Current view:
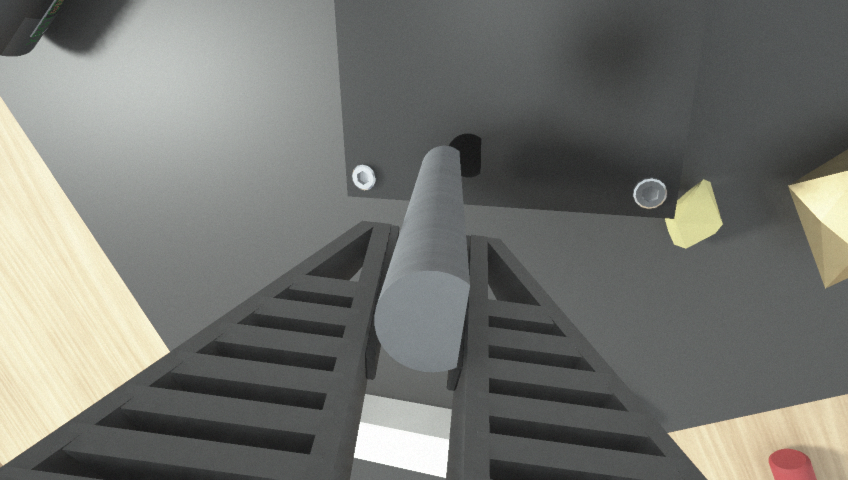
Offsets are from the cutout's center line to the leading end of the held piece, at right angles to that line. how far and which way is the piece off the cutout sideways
2 mm left
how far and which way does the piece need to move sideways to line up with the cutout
2 mm right
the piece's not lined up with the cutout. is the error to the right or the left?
to the left
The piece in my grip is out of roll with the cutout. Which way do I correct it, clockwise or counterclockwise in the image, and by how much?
Counterclockwise, by 8°.
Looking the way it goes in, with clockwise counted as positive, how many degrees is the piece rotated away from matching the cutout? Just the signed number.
+8
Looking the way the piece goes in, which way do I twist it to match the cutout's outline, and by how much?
Counterclockwise, 8°
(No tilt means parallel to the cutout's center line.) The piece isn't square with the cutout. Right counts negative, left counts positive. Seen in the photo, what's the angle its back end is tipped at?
-15°
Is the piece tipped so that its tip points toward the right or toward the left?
Its tip points toward the left.
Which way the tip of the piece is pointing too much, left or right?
It points too much to the left.
